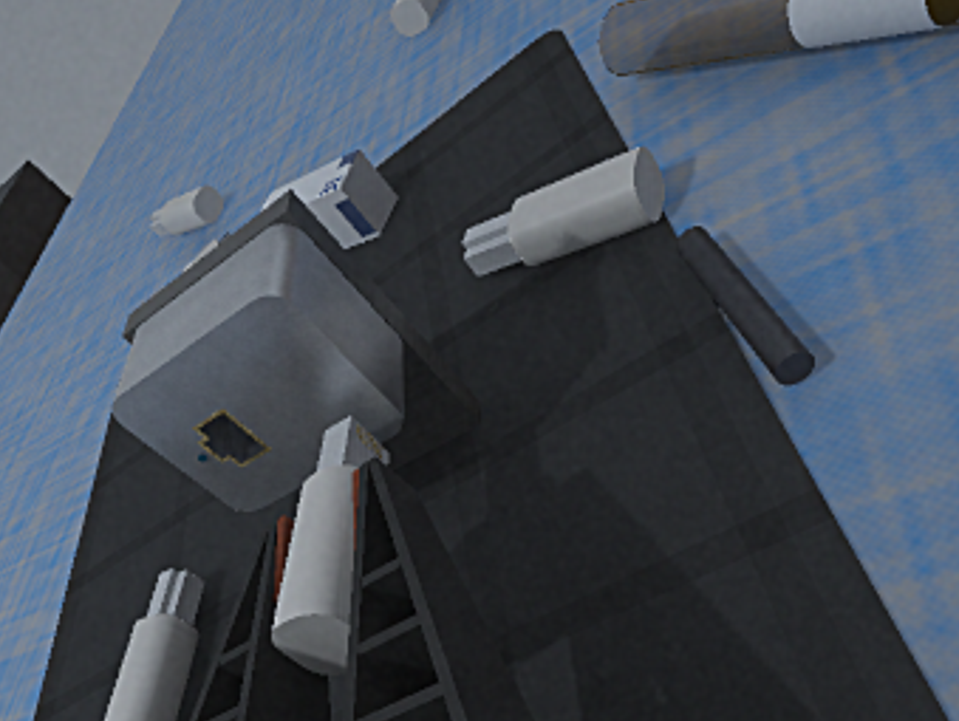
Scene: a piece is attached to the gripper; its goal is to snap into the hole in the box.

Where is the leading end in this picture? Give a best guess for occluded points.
[357, 441]

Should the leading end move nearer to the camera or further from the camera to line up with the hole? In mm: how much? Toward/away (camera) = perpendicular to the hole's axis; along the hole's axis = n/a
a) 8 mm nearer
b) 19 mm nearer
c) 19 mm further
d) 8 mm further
d

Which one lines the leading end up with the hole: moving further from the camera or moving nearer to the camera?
Further

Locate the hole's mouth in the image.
[232, 438]

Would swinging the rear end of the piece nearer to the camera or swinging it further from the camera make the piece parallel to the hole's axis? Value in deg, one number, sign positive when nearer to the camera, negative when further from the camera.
-0.9

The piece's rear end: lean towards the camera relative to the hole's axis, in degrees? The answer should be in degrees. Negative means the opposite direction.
0.9

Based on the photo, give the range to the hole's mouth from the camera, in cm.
17.8 cm

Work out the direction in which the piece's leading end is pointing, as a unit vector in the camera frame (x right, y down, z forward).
[0.10, -0.76, 0.65]

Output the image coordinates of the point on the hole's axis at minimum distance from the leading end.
[229, 453]

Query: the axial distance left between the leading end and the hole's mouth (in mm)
4 mm

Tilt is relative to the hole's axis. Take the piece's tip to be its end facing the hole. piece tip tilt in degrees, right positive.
4.2

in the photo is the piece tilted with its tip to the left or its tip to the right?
right

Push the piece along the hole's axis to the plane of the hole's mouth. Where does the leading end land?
[358, 426]

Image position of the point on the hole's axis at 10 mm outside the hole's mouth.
[225, 474]
